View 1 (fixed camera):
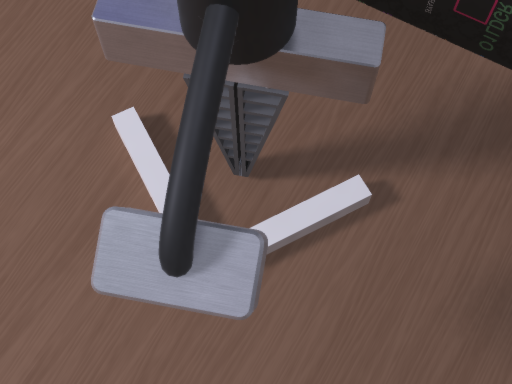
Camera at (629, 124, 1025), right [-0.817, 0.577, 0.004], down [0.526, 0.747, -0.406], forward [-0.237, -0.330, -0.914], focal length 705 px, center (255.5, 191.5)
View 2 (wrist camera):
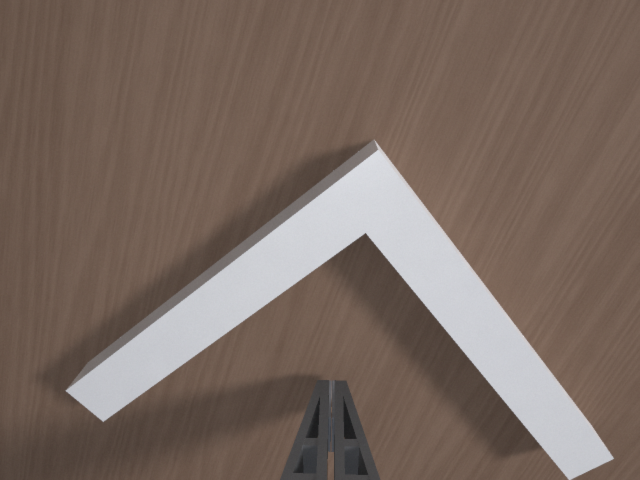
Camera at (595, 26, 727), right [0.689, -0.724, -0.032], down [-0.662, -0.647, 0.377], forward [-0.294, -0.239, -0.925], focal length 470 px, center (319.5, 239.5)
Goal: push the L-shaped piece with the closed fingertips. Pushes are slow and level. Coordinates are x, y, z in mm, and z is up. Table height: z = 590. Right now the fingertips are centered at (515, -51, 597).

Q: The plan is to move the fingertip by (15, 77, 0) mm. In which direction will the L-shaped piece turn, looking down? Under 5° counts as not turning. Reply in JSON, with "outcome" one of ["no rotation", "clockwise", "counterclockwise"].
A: {"outcome": "clockwise"}

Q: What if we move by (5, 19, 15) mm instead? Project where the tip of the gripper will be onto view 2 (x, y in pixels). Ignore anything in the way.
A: (298, 385)

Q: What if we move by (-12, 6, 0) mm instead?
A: (297, 405)

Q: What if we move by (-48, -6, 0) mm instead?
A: (255, 477)
